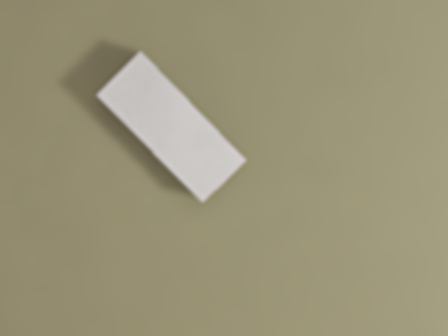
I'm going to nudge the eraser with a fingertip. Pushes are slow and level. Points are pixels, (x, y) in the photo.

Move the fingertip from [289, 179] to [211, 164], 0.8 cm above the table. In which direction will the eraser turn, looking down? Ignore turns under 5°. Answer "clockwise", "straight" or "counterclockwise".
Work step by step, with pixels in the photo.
In the photo, it goes mostly left.
The center of mass is at [171, 126].
The push's line passes below the center of mass.
Pushing left, below the center of mass, turns it clockwise.
Answer: clockwise
